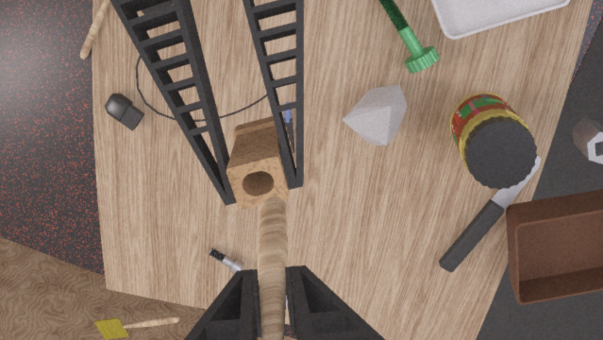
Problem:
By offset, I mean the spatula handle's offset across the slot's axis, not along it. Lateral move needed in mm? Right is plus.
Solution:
-6 mm
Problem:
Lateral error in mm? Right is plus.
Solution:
6 mm
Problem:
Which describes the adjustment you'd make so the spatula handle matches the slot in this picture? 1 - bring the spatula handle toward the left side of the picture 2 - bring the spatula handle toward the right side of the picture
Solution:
1
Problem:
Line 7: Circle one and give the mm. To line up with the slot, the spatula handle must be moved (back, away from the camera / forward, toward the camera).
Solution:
Forward, toward the camera, 2 mm
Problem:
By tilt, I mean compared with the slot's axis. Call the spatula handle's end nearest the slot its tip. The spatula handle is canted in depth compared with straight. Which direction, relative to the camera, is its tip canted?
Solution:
Away from the camera
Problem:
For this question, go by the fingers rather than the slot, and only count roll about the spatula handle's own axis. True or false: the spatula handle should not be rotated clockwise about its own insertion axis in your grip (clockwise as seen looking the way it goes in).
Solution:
False
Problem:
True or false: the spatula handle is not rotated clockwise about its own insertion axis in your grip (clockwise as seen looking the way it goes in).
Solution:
True
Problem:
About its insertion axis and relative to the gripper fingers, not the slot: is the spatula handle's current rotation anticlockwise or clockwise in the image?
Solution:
anticlockwise
